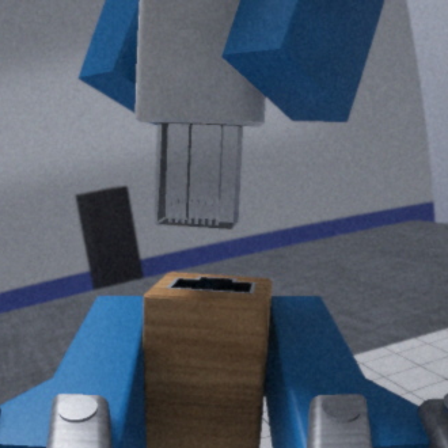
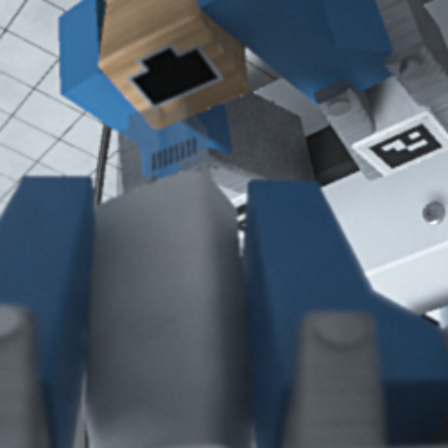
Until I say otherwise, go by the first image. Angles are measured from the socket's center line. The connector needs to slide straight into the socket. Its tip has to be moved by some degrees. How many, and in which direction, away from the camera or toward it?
3 degrees, toward the camera.
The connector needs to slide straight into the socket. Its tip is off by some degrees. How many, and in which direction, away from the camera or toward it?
3 degrees, away from the camera.
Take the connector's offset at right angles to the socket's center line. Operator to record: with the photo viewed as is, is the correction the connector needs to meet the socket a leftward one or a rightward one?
Rightward
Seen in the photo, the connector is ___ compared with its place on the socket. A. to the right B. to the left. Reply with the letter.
B
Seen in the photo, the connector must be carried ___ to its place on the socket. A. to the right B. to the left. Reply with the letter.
A
